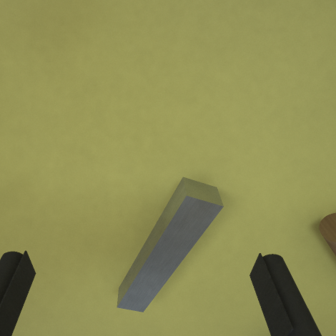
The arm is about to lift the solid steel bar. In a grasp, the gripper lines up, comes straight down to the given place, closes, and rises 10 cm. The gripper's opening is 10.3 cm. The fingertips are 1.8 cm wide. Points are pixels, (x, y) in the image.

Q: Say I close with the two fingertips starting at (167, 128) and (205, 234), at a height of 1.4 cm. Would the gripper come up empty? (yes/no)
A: yes
